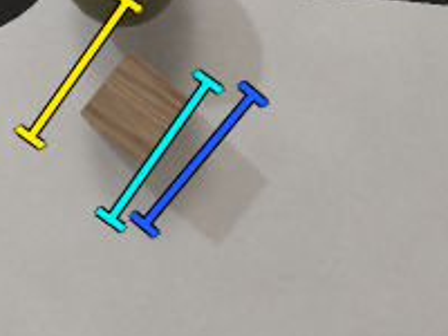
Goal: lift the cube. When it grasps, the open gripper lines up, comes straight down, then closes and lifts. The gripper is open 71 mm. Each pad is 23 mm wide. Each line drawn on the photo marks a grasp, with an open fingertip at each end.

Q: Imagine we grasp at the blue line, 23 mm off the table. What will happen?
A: The fingers miss it, and close on air.
